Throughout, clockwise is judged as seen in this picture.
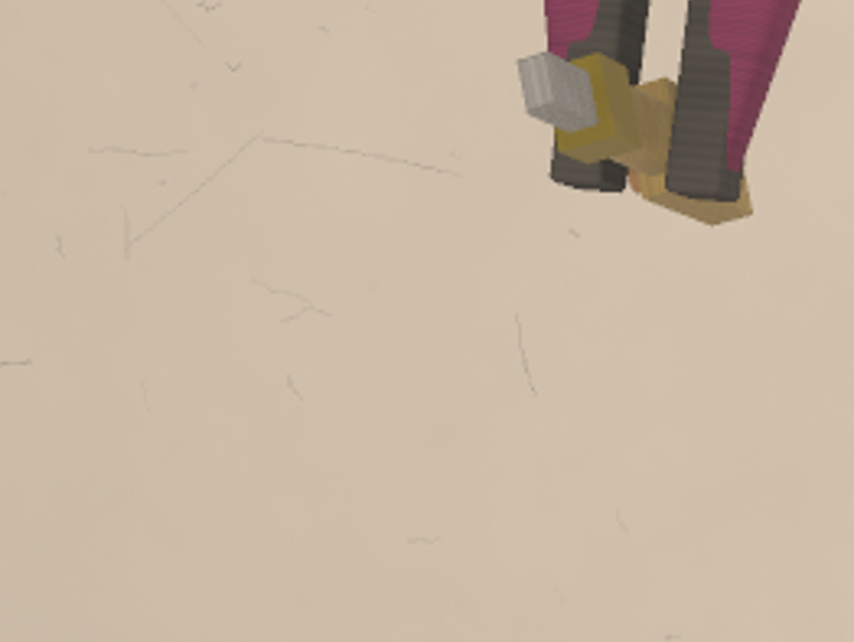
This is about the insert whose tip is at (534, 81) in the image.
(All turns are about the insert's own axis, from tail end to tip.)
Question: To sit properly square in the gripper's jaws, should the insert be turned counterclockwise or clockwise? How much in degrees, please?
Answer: 20 degrees clockwise
